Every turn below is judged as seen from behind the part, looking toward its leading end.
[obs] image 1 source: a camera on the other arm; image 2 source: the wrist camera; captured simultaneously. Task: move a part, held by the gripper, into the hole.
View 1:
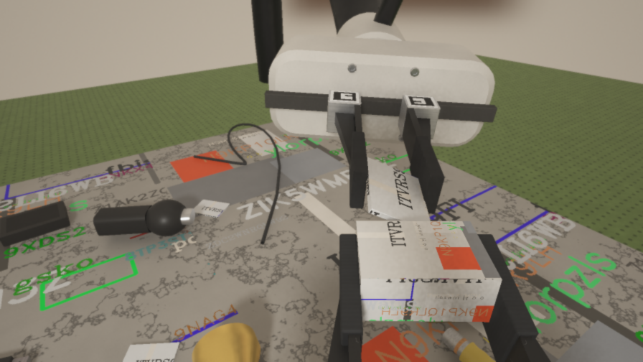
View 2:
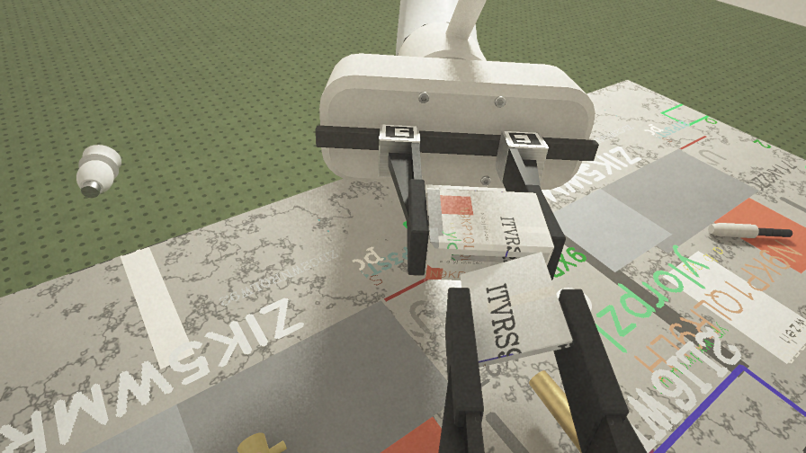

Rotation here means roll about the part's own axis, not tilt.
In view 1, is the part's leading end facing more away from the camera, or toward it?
Toward

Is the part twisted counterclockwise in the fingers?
Yes

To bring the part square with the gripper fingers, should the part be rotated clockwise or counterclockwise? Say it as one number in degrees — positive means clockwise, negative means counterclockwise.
22
